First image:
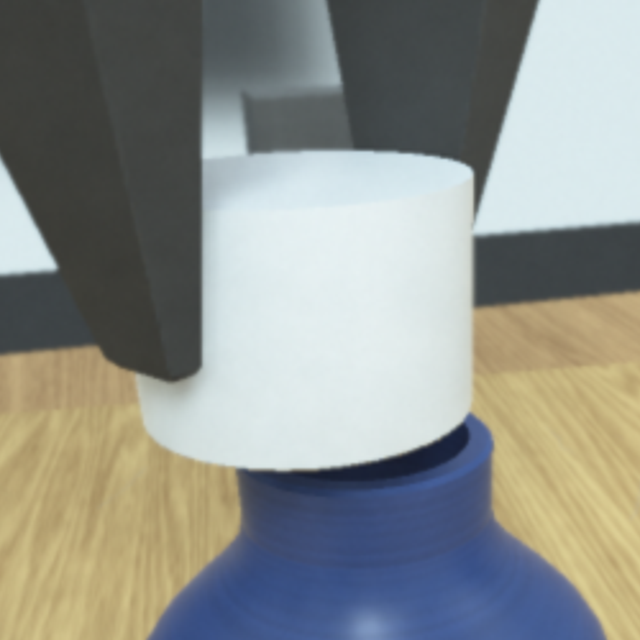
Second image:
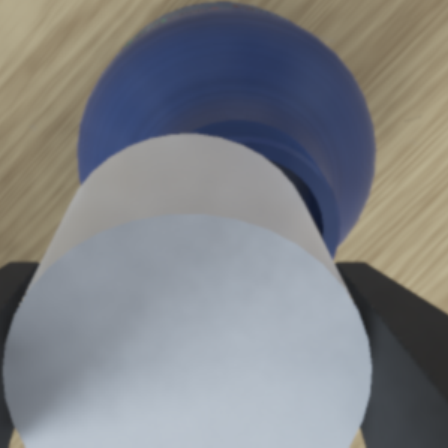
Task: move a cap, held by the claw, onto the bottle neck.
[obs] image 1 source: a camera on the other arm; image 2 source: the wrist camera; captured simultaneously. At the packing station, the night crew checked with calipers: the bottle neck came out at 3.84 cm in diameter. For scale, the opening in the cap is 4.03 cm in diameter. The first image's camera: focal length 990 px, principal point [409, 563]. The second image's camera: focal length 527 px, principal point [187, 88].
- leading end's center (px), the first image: [309, 403]
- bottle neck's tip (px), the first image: [363, 436]
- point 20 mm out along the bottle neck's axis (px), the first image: [356, 300]
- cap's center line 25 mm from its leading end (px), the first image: [294, 213]
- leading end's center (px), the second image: [187, 254]
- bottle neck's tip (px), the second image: [240, 233]
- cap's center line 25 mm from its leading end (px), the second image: [187, 357]
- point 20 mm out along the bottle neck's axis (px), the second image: [253, 297]
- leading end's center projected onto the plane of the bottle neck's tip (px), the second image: [187, 232]
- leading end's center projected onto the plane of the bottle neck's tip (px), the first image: [313, 458]
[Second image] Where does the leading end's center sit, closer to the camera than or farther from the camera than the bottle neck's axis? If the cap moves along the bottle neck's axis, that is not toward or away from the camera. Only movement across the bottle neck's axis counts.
closer
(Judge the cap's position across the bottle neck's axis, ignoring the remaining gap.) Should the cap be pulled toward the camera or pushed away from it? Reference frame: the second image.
pushed
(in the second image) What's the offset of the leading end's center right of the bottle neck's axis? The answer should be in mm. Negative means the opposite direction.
-10.1
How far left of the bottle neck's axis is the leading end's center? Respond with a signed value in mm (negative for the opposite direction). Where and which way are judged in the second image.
+10.1
